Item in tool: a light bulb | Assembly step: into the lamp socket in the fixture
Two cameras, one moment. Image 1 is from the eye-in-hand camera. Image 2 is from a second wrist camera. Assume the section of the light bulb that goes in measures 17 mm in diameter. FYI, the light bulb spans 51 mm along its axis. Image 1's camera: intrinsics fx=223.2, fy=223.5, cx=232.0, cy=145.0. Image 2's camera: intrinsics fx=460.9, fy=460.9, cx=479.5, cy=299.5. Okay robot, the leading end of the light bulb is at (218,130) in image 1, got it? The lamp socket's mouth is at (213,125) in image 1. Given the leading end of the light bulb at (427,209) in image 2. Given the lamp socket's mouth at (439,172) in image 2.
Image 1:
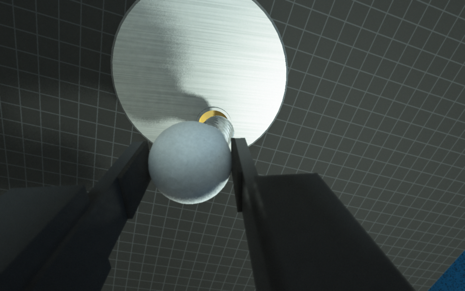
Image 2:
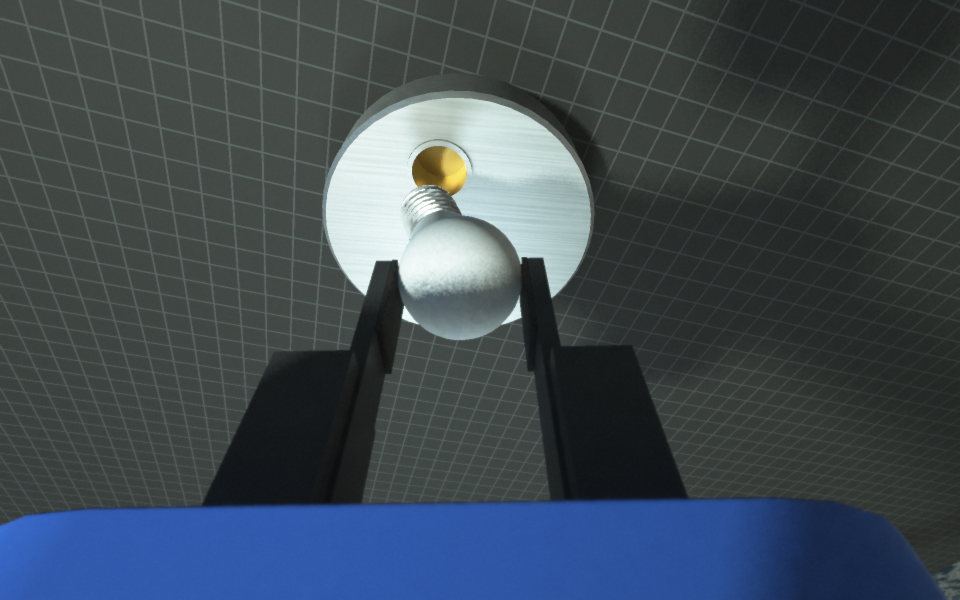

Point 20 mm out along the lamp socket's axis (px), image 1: (213,137)
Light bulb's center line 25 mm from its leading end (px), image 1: (201,150)
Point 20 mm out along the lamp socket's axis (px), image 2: (435,201)
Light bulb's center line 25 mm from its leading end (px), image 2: (448,254)
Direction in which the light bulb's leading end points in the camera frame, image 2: [-0.31, -0.61, 0.73]
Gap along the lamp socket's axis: 1.91 cm
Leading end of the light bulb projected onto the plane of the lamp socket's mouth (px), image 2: (431,182)
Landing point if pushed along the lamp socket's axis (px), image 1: (218,120)
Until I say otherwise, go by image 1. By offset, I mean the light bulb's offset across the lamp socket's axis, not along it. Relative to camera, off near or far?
Near
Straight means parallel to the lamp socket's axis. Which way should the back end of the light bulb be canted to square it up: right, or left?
It should be canted right.
